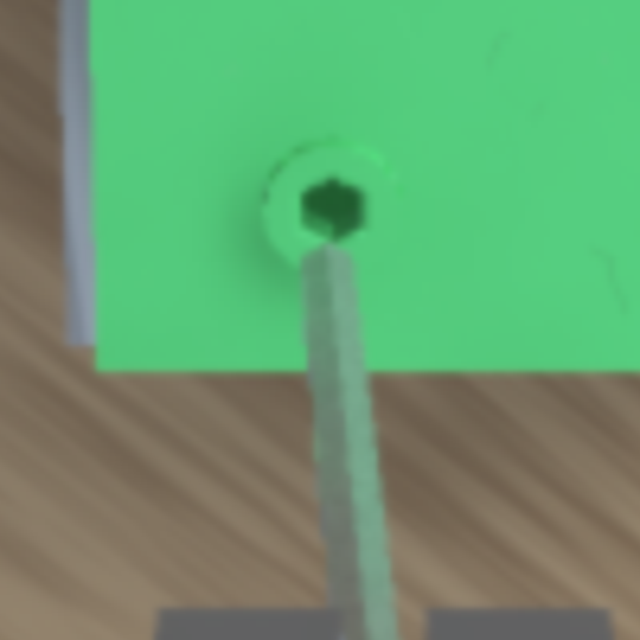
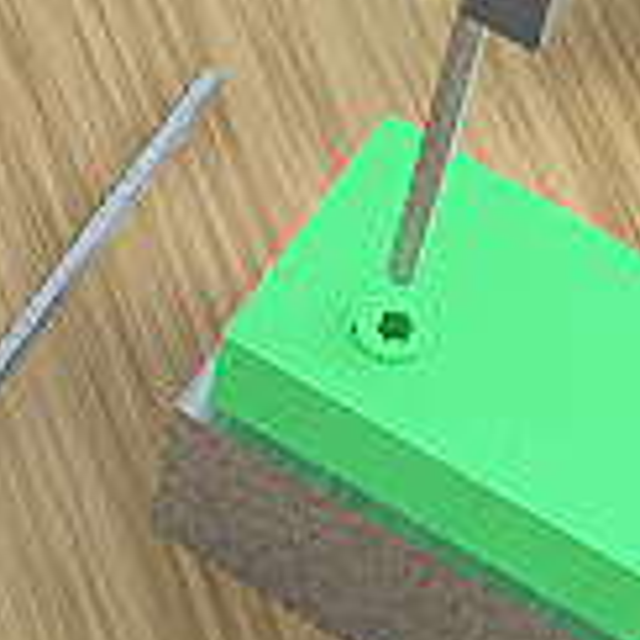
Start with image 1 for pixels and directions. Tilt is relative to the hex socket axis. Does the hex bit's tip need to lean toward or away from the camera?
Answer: It needs to lean away from the camera.
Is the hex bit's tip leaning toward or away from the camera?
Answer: It's leaning toward the camera.
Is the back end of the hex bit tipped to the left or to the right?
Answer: right
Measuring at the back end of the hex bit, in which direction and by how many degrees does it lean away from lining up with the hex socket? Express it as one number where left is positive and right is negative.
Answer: -2°
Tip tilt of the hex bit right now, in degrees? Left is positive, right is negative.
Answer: +2°
